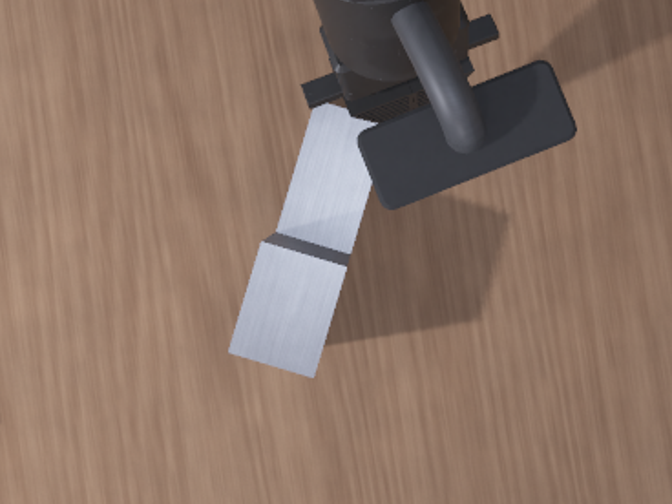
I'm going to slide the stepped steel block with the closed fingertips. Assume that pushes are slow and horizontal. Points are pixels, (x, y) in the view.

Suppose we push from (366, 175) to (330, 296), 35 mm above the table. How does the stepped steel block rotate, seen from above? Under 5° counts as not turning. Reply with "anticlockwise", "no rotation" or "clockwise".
clockwise
